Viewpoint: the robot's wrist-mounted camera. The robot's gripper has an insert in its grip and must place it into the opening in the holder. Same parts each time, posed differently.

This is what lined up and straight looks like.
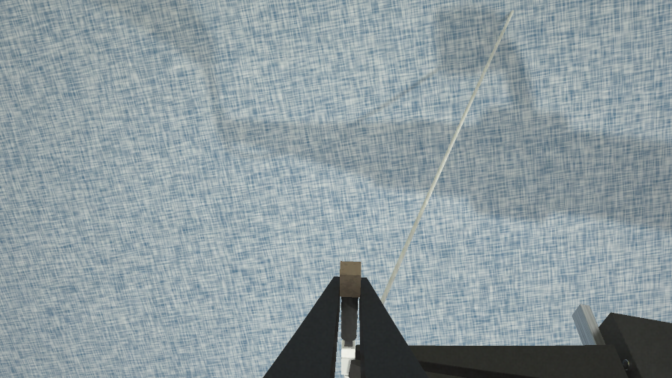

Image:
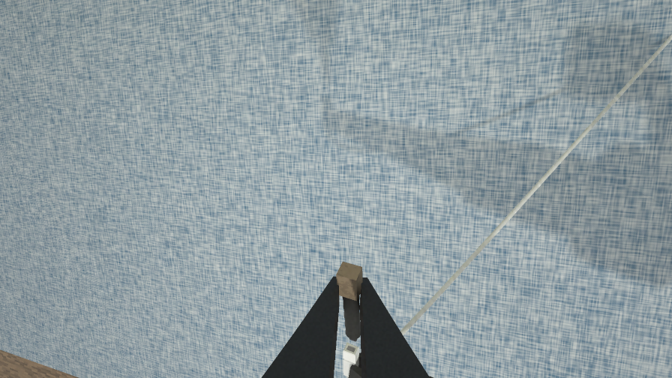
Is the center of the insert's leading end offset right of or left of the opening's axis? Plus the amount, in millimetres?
right, 1.1 mm
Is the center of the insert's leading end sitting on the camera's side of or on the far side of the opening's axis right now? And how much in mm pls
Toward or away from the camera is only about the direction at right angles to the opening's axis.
far side, 0.1 mm
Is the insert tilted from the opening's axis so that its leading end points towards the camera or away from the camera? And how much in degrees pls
away, 2°
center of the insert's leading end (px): (353, 339)

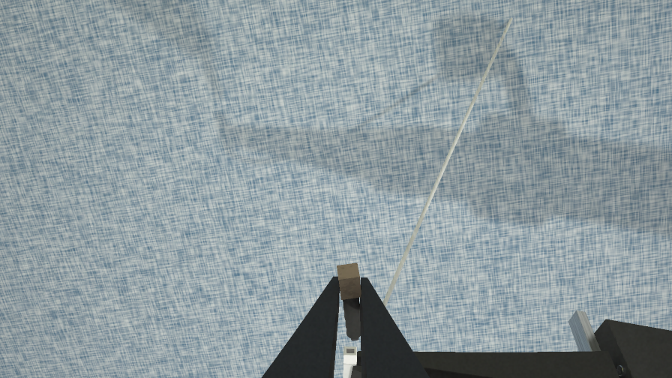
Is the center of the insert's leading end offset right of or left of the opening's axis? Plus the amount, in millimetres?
right, 1.9 mm
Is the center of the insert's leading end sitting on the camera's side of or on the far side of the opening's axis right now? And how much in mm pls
far side, 0.9 mm
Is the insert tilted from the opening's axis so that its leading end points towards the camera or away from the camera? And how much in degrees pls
away, 4°
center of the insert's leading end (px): (354, 339)

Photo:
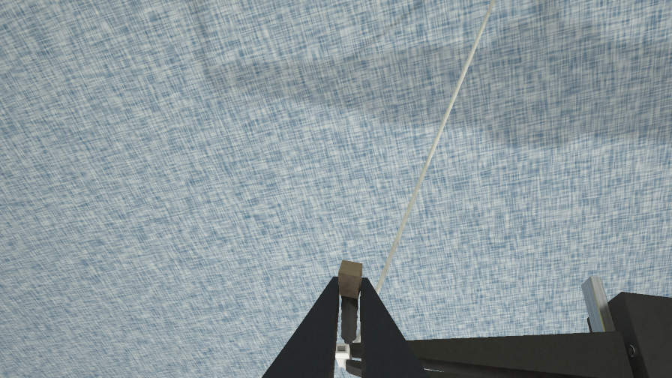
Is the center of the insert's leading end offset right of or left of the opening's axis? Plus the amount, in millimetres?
right, 3.9 mm
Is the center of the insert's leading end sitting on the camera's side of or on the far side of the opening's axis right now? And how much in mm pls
far side, 1.0 mm
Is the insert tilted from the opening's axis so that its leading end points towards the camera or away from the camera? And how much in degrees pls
towards, 13°
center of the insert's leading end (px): (348, 342)
